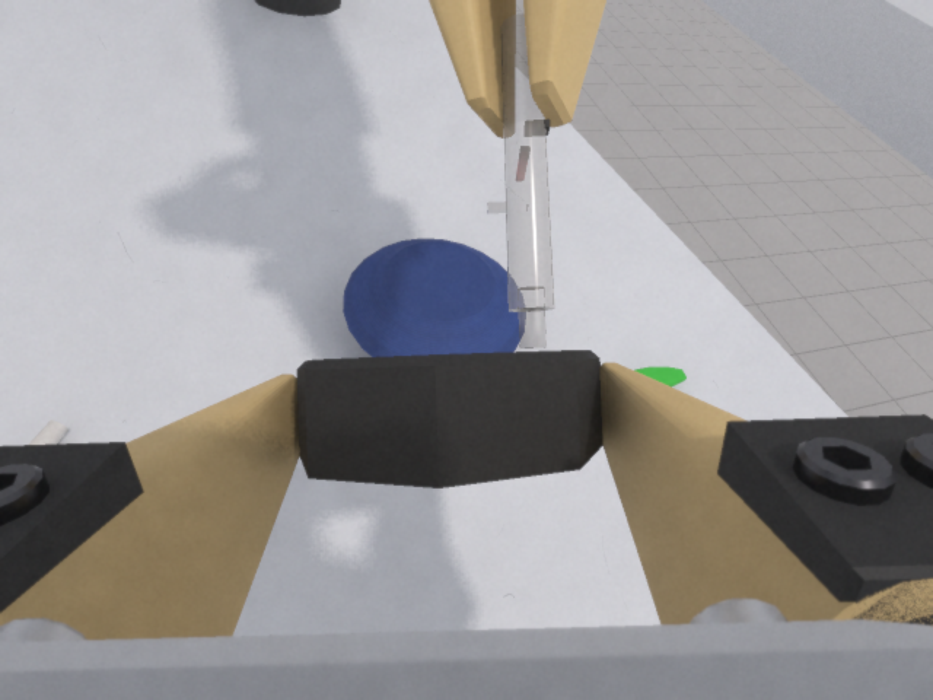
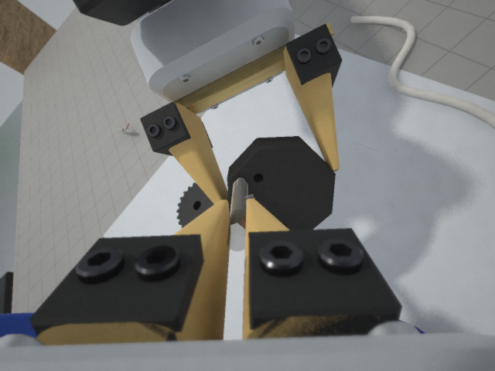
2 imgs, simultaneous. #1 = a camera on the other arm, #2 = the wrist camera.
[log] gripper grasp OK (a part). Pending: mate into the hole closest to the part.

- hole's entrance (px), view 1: [479, 353]
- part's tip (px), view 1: [533, 347]
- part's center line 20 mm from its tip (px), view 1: [527, 206]
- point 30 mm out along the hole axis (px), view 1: [471, 147]
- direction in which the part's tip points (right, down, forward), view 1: [0.04, 1.00, -0.02]
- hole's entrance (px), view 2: [258, 178]
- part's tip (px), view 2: [240, 181]
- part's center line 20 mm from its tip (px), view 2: [239, 202]
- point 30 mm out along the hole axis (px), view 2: [261, 211]
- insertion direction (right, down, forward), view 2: [0.00, -0.40, 0.92]
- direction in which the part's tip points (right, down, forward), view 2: [0.00, -0.40, 0.92]
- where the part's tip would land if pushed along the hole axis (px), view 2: [240, 180]
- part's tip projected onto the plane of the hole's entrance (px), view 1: [533, 351]

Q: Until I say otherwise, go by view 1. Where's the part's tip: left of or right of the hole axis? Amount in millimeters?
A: right, 7.6 mm

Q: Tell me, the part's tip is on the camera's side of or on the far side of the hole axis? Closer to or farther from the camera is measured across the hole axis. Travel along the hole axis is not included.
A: camera's side

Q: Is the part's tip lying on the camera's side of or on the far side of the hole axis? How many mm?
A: camera's side, 1.7 mm

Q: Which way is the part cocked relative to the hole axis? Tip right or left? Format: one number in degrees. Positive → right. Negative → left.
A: 0.0
